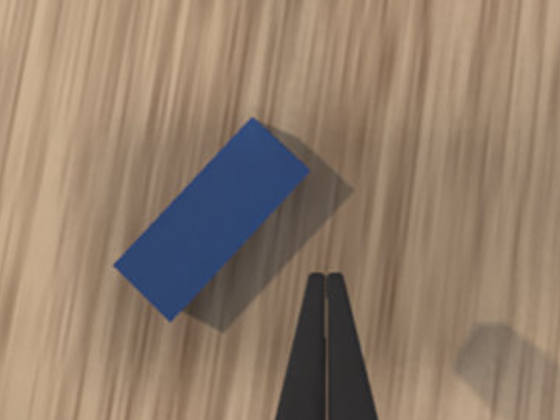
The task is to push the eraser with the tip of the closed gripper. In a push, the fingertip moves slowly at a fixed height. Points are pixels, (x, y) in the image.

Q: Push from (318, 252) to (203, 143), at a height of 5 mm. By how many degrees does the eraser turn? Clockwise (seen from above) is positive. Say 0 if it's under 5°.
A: -52
